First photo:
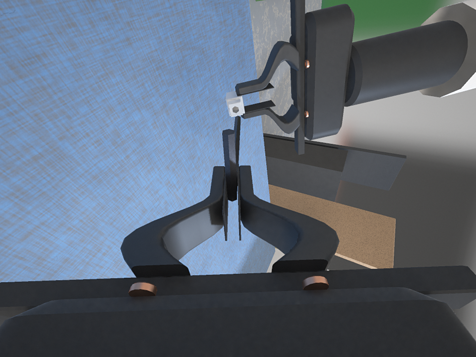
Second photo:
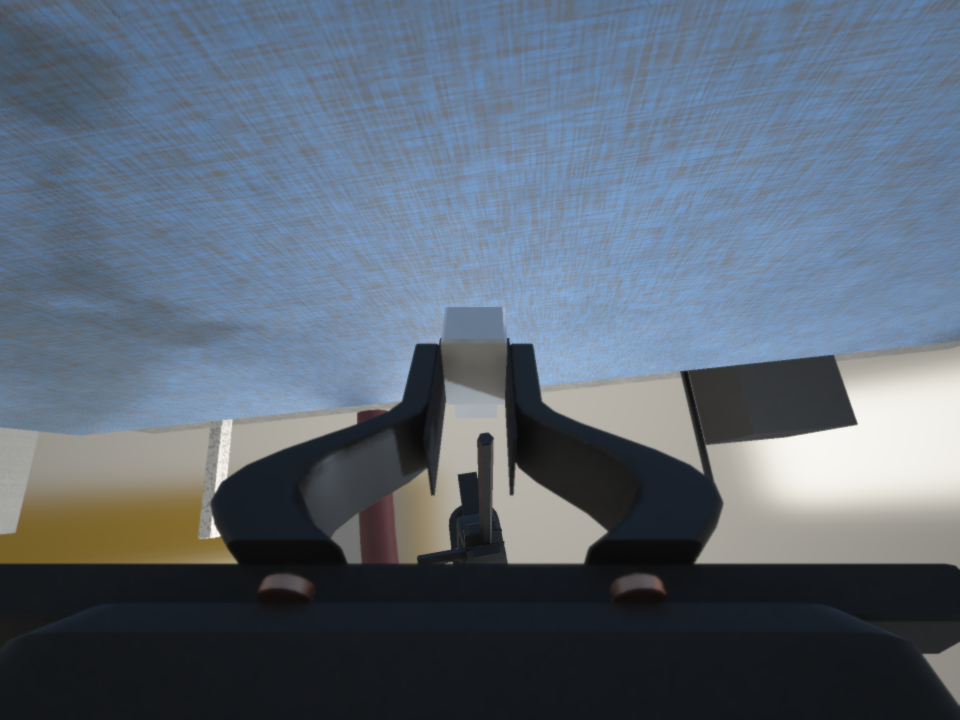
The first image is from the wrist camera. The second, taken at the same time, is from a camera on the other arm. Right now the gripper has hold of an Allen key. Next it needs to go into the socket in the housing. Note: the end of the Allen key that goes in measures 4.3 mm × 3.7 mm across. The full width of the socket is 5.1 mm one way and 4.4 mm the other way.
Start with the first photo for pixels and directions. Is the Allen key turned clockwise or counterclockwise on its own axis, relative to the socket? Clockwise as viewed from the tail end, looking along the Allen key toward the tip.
clockwise
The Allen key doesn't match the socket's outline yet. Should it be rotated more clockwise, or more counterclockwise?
It should be rotated more counterclockwise.
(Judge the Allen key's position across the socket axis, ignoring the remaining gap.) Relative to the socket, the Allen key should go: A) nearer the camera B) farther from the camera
A
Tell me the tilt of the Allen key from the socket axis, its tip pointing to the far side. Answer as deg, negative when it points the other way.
0
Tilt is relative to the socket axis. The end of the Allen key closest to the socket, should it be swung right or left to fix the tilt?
It should be swung left.
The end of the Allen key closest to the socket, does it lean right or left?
It leans right.
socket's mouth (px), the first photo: [235, 109]
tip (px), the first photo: [238, 118]
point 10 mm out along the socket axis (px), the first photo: [235, 115]
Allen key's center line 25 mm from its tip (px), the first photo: [236, 136]
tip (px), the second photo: [485, 438]
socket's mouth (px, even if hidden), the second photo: [476, 404]
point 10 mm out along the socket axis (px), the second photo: [477, 431]
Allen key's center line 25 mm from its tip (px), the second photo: [485, 487]
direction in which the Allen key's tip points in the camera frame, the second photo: [0.00, -0.71, -0.70]
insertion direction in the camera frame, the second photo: [0.00, -0.74, -0.67]
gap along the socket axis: 11.2 mm
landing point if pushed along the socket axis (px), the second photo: [485, 408]
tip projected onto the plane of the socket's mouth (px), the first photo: [237, 112]
